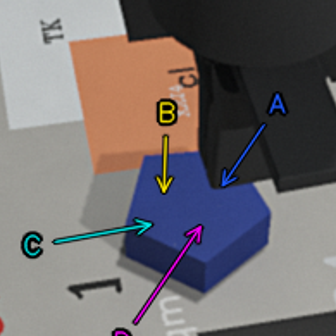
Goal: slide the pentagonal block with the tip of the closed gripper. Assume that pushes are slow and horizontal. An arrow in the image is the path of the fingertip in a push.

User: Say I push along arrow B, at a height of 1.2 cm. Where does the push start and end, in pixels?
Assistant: From (165, 136) to (164, 191)

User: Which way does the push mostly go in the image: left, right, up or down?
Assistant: down

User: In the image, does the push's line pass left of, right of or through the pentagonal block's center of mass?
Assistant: Left of it

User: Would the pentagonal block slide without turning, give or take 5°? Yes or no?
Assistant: No
